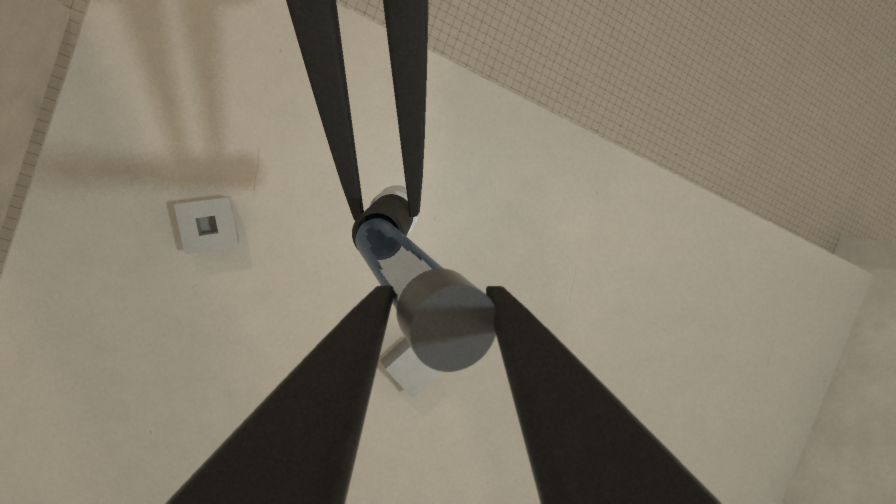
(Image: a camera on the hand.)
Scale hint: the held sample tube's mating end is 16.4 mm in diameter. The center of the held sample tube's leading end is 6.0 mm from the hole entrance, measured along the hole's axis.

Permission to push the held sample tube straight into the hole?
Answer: Not yet. Swing the held sample tube's tail end 20 deg to the left, pivoting on its tip. Then guide it straight in.

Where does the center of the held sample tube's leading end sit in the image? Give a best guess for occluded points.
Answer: (376, 238)

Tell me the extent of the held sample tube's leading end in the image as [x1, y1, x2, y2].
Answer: [357, 220, 395, 257]

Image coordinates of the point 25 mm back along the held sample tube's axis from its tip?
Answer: (390, 254)

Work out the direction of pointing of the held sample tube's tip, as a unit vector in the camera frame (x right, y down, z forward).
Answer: [-0.31, -0.23, 0.92]

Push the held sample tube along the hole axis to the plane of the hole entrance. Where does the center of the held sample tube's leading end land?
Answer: (378, 235)

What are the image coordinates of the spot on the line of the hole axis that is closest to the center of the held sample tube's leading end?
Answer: (375, 238)
